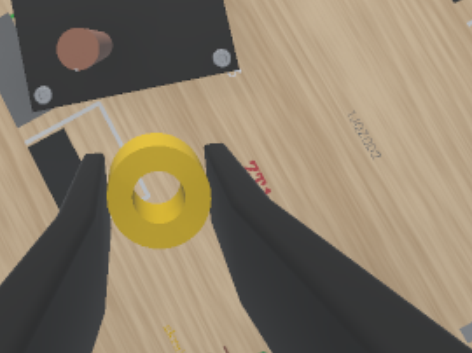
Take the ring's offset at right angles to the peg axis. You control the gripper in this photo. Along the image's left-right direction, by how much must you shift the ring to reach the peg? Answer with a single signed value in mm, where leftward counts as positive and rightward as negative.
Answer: +18.8 mm
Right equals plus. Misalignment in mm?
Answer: 18.8 mm
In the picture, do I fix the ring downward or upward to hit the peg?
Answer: Fix it upward in the picture.
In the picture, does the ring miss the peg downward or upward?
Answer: It misses downward in the picture.
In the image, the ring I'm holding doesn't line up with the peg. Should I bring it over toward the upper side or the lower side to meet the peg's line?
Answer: upper
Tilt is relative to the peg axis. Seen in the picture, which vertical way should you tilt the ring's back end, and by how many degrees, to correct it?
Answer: Up, 5.6°
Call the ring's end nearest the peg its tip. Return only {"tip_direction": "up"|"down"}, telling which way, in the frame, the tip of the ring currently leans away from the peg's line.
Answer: {"tip_direction": "up"}
